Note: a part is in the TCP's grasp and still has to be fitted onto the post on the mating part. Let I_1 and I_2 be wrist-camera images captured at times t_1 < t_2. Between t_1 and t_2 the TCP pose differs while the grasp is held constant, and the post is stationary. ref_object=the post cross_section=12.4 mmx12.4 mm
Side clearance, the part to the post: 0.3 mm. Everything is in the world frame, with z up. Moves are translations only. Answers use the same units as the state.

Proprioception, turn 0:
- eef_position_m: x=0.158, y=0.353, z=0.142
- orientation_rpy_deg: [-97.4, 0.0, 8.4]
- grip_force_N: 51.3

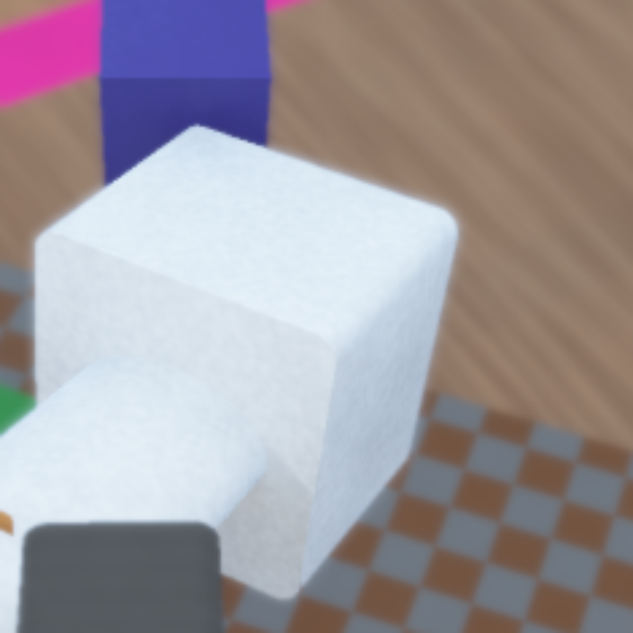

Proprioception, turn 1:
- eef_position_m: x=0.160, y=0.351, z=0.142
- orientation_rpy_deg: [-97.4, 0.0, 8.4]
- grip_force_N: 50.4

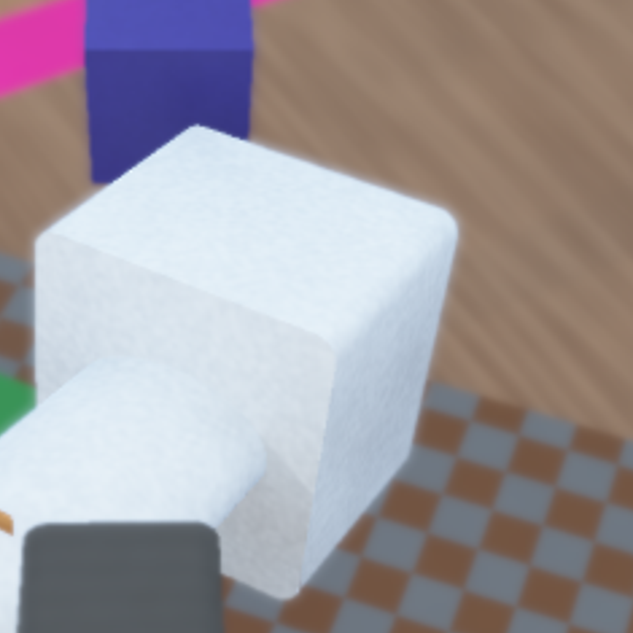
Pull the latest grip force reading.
50.4 N
